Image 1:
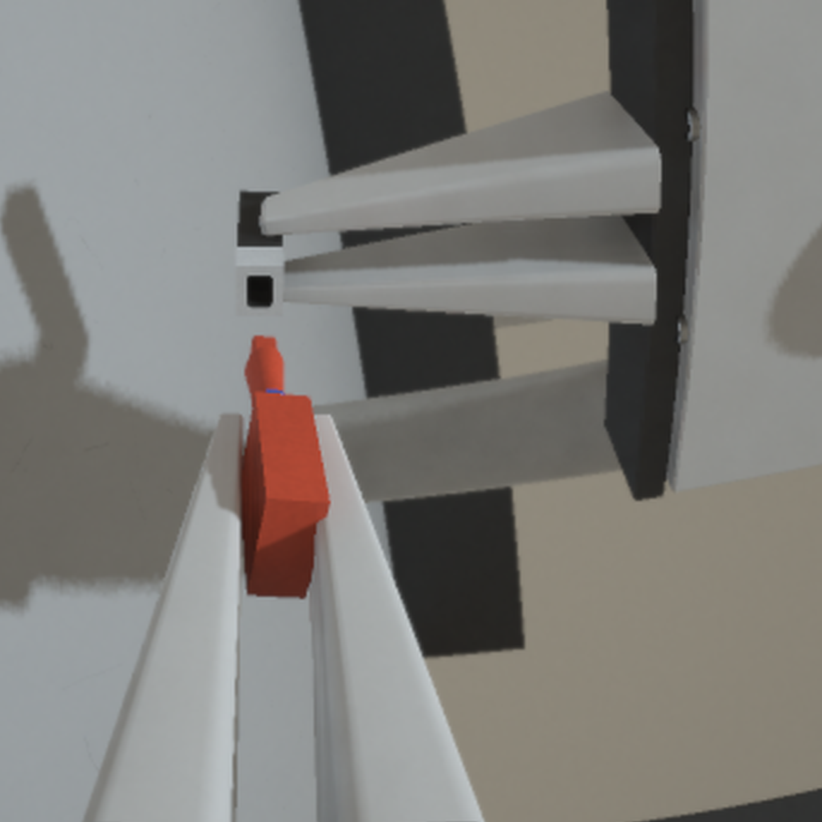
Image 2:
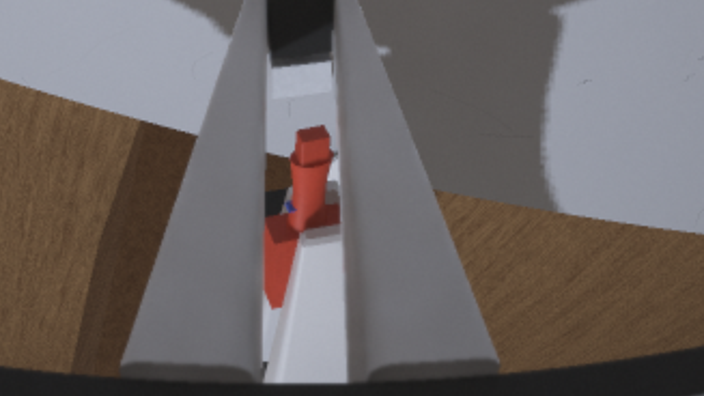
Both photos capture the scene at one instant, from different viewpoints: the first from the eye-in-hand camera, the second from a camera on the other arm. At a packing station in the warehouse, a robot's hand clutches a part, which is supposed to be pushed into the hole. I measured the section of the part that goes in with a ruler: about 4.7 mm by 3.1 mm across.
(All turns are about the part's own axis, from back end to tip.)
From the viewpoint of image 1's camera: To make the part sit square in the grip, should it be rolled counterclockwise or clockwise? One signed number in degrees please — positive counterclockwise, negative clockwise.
8
